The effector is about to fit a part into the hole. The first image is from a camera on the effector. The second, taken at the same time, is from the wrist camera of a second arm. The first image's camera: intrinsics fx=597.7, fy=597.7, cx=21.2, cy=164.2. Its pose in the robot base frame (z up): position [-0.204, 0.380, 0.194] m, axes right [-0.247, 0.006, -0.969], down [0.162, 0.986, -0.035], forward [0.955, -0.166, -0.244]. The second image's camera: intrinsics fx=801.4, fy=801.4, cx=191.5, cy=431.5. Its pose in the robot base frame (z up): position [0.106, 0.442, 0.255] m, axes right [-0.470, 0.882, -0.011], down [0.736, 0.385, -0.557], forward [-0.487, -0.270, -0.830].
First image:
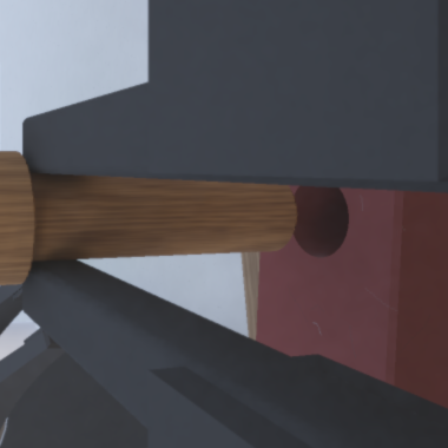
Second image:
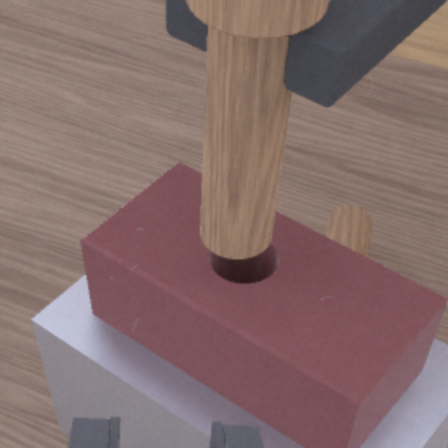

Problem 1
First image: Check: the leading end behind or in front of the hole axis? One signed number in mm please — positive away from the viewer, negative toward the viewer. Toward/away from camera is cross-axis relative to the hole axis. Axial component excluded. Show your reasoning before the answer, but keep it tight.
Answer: The first image: leading end at (275, 211), hole at (317, 216)
The second image: leading end at (235, 238), hole at (243, 258)
Let g be the gap along the axis, d the offset away from the first image's camera, and s the offset downward in the first image
s ≈ -1.3 mm
In the first image it looks 10.4 mm out along the axis: 0.76 g + 0.65 d = 10.4
In the second image it looks 5.9 mm out along the axis: 0.72 g - 0.61 d - 0.34 s = 5.9
Solving: g = 10.6 mm, d = 3.6 mm
=> 3.6

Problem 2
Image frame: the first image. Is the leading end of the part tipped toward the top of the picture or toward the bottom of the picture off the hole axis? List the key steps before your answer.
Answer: Leading end at (275, 211)
50 mm back along its center line: (105, 215)
If it were straight, that would be at (104, 208)
The difference has a component of 7.0 px toward the bottom of the picture
At about 3.95 px/mm, that's 7.0 / 3.95 = 1.8 mm
Its back end leans asin(1.8 / 50) = 2° that way, so its leading end points toward the top of the picture
=> up

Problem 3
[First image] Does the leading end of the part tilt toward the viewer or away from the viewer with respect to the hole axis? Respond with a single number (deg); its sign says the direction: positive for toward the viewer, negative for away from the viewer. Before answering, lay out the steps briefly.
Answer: If it were straight, the part would be seen about 53° from end-on
It's seen about 53° from end-on
Its back end leans 53 - 53 = 0°
=> 0

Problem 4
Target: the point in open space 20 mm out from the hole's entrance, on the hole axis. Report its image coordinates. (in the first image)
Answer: (253, 215)

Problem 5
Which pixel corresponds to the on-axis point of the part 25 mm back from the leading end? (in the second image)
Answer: (241, 170)

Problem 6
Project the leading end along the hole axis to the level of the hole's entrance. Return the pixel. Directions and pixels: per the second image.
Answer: (234, 263)

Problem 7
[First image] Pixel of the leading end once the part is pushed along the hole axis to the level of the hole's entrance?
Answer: (308, 211)
